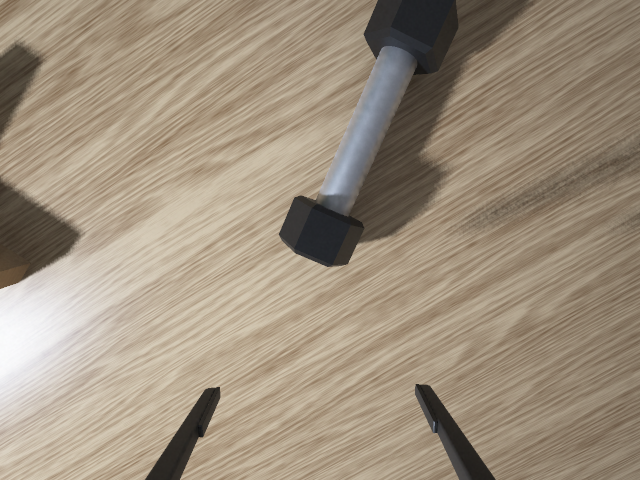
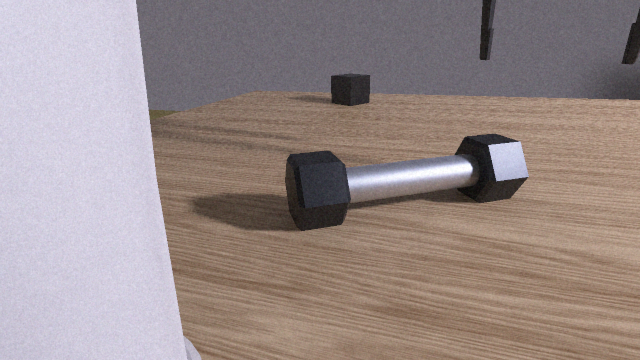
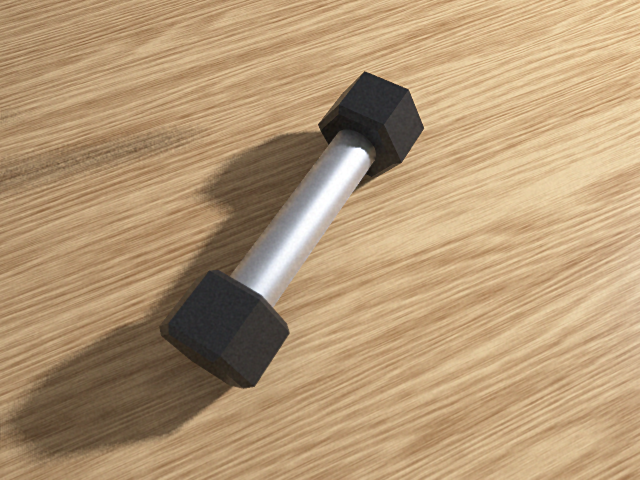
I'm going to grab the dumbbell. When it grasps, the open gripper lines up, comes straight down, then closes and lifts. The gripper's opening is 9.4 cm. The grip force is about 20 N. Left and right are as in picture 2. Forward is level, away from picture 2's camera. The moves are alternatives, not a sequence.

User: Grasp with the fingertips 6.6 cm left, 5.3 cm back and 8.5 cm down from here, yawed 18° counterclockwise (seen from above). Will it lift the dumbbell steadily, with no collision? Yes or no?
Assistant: No

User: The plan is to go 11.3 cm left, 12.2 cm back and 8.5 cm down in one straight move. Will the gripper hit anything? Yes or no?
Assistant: Yes

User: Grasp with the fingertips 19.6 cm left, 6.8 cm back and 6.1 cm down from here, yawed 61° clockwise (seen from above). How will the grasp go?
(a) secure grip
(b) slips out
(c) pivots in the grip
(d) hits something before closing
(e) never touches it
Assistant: b

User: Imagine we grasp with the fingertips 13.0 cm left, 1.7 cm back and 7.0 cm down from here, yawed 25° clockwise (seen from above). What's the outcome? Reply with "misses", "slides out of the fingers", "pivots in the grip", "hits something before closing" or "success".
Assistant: hits something before closing

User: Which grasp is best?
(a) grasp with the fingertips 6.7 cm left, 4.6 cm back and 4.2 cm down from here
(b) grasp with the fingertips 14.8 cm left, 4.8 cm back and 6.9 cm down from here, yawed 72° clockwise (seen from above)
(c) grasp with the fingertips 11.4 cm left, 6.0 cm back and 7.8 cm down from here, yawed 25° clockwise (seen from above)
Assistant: (c)

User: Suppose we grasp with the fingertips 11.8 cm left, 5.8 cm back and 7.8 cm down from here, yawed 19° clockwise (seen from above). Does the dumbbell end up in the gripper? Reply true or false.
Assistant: true

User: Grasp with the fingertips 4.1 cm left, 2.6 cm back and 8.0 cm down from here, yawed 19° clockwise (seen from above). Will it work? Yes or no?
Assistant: No

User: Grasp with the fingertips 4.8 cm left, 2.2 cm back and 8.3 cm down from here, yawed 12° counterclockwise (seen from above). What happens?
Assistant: It slips out as the fingers close.
